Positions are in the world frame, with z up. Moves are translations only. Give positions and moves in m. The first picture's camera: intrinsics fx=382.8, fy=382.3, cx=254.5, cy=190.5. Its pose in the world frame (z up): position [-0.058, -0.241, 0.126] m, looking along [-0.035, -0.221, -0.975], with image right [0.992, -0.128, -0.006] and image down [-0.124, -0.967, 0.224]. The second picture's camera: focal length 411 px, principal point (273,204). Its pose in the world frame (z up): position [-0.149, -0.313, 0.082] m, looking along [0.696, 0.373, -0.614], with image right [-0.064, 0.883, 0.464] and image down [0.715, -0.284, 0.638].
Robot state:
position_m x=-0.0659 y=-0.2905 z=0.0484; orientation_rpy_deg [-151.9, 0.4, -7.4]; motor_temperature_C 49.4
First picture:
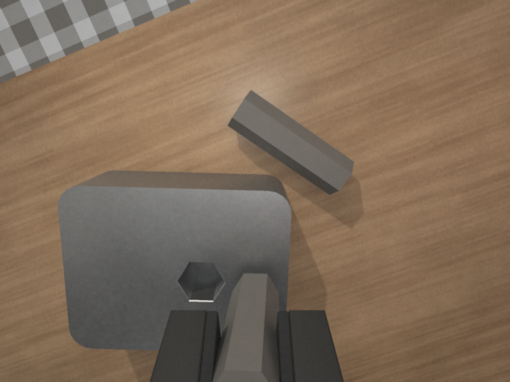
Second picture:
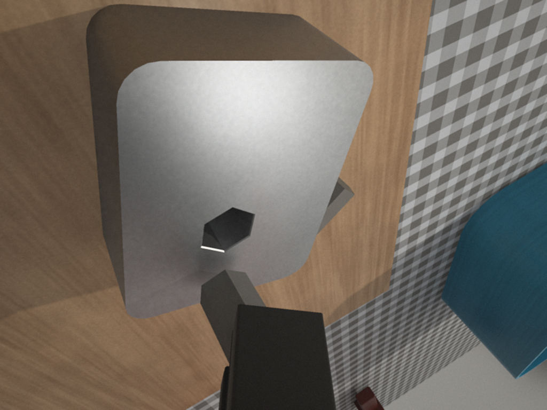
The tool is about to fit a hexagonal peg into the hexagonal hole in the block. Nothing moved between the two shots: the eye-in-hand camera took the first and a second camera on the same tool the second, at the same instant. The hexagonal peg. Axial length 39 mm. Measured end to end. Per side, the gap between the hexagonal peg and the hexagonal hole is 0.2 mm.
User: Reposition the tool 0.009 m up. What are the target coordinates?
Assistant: x=-0.0659 y=-0.2905 z=0.0574
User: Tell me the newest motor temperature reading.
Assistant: 49.4 C
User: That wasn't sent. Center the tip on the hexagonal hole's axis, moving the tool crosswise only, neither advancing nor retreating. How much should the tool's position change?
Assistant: x=-0.0154 y=0.0032 z=0.0000
